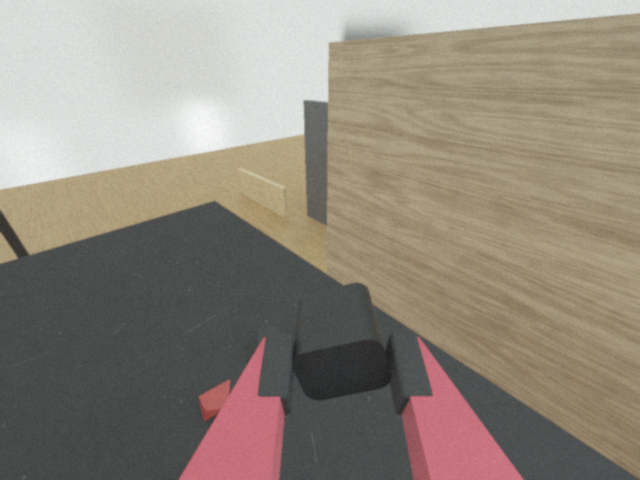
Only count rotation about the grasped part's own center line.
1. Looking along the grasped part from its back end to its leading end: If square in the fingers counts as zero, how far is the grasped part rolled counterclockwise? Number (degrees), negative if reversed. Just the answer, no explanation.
+16
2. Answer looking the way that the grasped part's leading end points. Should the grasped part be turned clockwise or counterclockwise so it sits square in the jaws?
Clockwise
